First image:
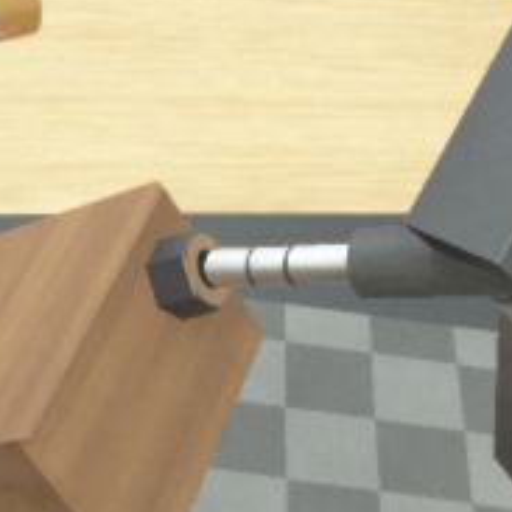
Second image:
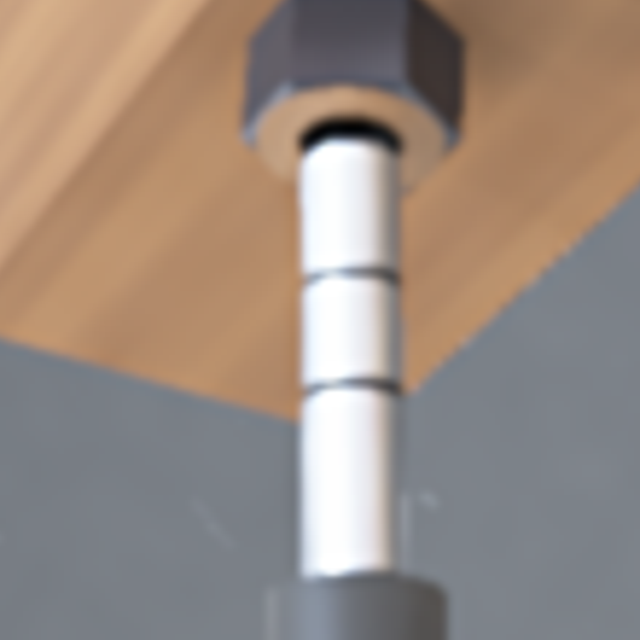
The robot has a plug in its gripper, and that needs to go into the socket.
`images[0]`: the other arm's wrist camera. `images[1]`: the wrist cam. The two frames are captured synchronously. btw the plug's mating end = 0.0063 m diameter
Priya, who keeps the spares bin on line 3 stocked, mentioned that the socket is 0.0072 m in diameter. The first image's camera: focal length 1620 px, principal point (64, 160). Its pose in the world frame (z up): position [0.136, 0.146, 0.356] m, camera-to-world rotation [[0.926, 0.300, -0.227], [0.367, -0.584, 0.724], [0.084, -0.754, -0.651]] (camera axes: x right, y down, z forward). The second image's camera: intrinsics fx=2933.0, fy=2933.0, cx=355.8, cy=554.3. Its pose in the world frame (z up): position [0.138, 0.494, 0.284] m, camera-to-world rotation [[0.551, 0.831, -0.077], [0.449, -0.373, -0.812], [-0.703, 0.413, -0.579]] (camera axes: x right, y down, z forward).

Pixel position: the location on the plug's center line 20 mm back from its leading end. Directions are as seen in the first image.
(311, 265)
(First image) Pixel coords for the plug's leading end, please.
(211, 268)
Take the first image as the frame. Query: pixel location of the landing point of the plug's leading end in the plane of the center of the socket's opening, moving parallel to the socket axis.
(209, 269)
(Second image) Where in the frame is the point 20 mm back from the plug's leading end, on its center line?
(355, 442)
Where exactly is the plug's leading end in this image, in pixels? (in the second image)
(351, 151)
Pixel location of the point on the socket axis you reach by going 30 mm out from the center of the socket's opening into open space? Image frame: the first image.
(357, 225)
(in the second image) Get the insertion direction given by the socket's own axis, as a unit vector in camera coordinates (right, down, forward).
[0.05, -0.90, 0.44]
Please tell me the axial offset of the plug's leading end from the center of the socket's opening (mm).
1
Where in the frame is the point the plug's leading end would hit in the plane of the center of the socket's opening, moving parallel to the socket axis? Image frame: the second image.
(352, 143)
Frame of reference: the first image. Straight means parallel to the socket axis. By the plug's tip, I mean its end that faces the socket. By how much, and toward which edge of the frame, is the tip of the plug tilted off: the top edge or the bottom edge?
12° toward the top edge
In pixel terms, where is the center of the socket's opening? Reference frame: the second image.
(350, 143)
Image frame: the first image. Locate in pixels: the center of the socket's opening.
(208, 269)
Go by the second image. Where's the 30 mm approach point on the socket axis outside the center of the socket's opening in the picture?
(326, 552)
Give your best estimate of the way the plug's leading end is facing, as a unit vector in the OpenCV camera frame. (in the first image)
[-0.76, 0.07, 0.65]
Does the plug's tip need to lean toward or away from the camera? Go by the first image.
It needs to lean toward the camera.
